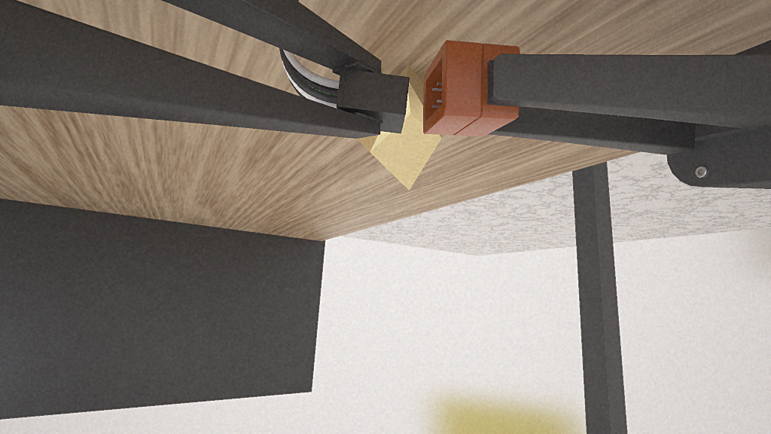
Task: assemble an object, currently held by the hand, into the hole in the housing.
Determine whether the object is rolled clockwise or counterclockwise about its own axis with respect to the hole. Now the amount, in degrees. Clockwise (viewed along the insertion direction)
Counterclockwise, 6°
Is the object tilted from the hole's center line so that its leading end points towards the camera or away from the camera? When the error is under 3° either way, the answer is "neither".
Towards
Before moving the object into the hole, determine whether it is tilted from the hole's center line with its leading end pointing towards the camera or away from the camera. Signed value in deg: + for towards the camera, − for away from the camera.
8
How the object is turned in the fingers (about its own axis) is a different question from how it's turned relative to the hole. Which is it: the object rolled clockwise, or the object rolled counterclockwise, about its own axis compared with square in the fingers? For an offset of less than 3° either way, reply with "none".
Counterclockwise
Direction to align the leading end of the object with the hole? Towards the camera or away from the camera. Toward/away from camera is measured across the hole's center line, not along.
Towards
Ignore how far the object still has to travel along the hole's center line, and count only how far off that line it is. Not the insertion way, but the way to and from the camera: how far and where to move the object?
21 mm closer to the camera
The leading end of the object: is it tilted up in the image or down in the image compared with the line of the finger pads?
Down
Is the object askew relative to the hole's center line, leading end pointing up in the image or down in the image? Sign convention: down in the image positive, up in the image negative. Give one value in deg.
3
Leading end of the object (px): (405, 107)
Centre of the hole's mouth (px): (433, 92)
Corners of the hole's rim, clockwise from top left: (442, 56), (441, 104), (425, 121), (425, 81)
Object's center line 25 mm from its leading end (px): (342, 99)
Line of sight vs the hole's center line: 76°
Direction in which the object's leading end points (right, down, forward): [0.99, 0.11, 0.04]
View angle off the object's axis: 88°
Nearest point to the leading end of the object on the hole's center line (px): (417, 90)
